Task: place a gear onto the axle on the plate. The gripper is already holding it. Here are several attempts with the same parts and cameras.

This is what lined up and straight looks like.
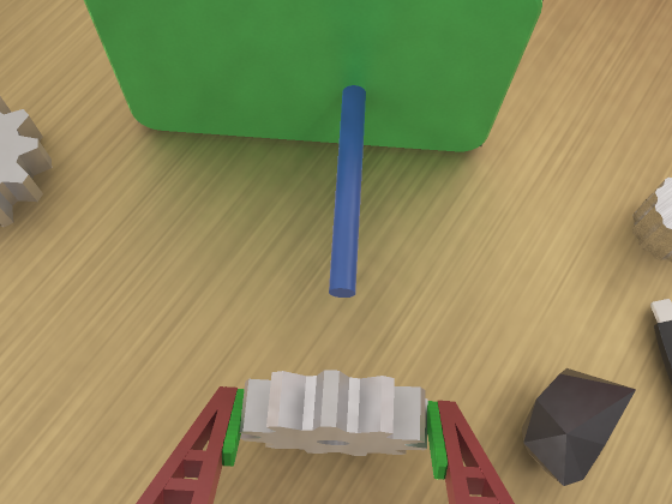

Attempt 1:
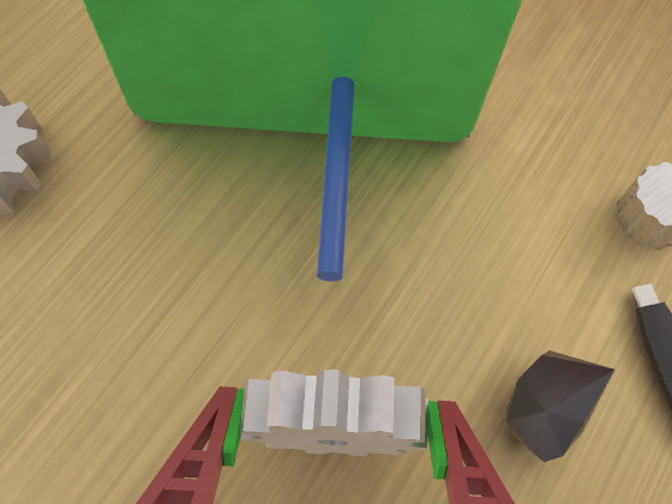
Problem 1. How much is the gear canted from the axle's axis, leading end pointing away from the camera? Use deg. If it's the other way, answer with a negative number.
0
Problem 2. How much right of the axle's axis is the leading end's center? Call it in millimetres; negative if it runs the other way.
+3.3
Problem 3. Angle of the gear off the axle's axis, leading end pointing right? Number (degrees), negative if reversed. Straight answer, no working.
0
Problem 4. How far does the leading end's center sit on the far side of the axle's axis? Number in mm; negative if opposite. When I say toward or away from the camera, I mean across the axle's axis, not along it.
-3.5

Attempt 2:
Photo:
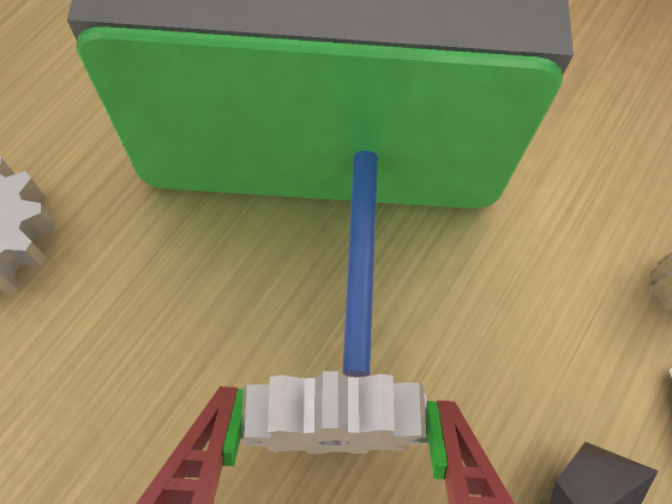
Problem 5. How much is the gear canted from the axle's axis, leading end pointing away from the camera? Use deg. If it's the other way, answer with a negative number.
0
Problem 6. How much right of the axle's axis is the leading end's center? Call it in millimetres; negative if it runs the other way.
-4.7
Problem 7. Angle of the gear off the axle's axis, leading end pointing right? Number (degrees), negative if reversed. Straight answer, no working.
-3
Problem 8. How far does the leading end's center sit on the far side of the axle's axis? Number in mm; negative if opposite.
-3.2

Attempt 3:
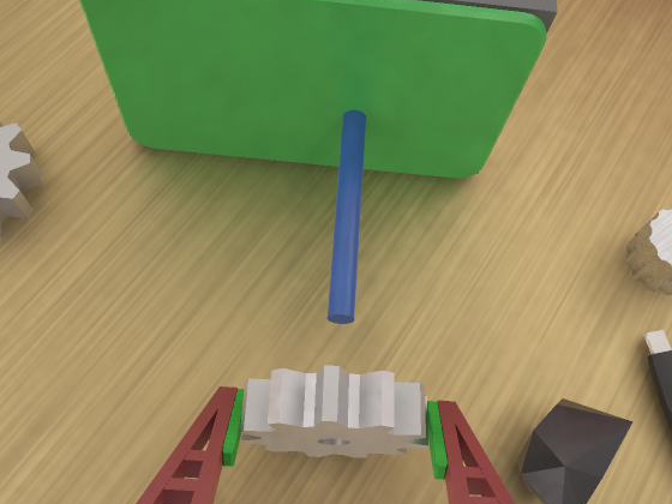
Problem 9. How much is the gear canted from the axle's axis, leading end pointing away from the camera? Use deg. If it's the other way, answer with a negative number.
+1
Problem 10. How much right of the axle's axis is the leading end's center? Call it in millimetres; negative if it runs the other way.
0.0
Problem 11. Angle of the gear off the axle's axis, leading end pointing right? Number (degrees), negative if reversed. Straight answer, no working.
-2
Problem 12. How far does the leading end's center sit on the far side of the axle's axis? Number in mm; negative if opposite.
0.0

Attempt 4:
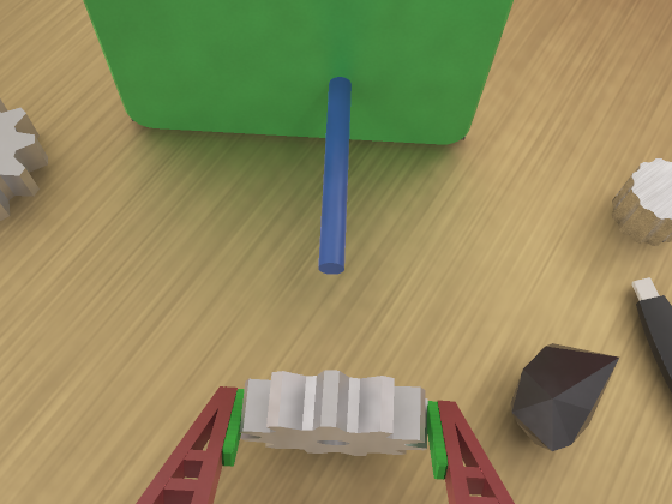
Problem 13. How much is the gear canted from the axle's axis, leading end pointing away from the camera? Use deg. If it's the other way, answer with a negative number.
-3
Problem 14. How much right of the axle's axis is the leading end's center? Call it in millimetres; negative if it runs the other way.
+2.4
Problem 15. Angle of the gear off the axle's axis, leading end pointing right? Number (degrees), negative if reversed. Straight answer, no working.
+1
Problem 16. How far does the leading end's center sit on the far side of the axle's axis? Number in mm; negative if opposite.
-0.2
